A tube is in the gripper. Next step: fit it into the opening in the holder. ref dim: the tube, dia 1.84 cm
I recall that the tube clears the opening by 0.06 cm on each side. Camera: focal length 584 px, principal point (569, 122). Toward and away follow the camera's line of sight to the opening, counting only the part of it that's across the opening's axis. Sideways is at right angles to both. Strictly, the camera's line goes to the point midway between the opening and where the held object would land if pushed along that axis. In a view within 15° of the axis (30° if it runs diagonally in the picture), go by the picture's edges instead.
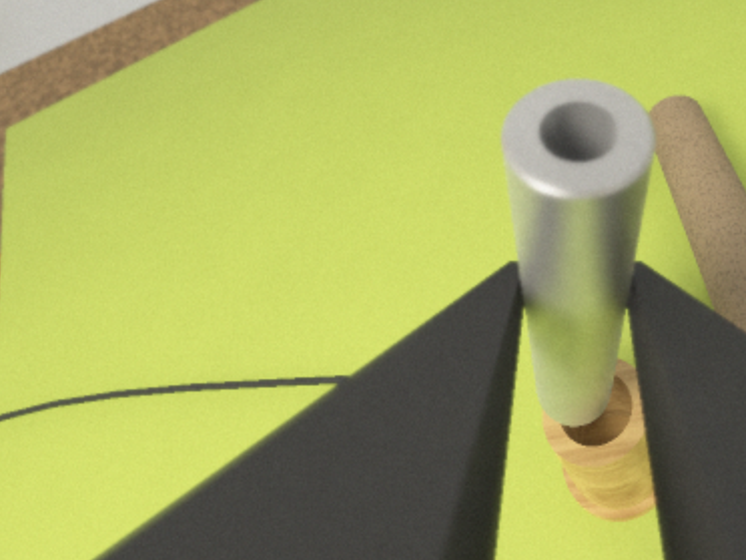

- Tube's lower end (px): (573, 385)
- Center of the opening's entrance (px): (595, 407)
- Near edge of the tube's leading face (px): (590, 422)
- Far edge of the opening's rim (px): (580, 376)
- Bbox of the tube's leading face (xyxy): [536, 347, 611, 426]
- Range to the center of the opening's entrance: 16.8 cm
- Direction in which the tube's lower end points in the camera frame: [0.00, 0.65, 0.76]
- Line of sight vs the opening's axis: 30 degrees
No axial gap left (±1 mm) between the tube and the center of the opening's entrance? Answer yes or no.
No
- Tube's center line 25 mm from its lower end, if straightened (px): (543, 325)
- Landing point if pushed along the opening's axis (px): (587, 412)
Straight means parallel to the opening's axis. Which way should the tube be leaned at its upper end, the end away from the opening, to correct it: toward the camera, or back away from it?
Back away from it
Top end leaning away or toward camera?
toward
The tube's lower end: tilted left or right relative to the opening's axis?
Left
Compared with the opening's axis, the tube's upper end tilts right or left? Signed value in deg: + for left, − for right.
-8
